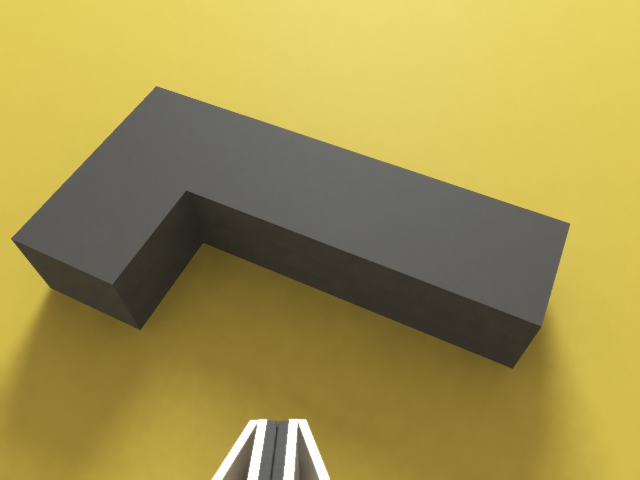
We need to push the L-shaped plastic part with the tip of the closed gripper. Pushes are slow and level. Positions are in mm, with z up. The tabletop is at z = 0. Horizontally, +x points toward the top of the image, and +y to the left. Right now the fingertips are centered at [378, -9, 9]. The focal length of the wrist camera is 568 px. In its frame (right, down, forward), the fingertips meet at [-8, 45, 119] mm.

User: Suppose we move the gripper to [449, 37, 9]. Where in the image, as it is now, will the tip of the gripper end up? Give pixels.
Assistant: [125, 195]

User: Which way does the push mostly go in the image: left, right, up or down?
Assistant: up

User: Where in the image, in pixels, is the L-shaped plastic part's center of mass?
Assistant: [278, 220]

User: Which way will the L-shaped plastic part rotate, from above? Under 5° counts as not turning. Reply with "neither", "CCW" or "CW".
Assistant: CW

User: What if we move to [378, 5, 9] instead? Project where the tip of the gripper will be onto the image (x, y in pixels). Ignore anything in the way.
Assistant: [210, 454]

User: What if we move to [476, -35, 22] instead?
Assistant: [378, 89]
